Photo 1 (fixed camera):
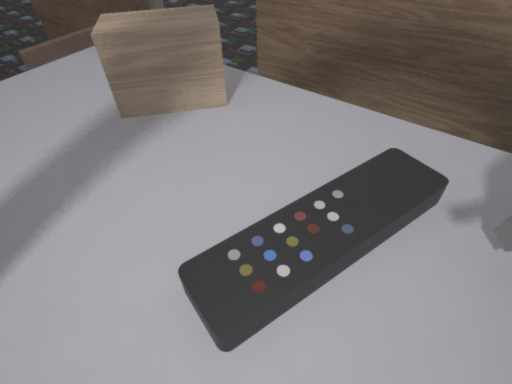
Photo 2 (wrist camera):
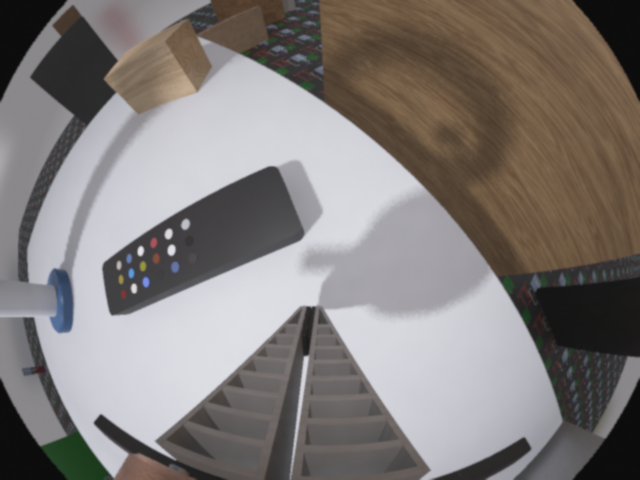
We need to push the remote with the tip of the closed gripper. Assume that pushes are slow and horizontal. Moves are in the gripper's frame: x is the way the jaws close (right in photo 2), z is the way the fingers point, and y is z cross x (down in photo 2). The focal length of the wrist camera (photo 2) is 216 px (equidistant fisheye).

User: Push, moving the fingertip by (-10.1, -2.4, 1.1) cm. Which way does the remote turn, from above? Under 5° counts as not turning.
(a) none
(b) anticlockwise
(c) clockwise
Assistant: a
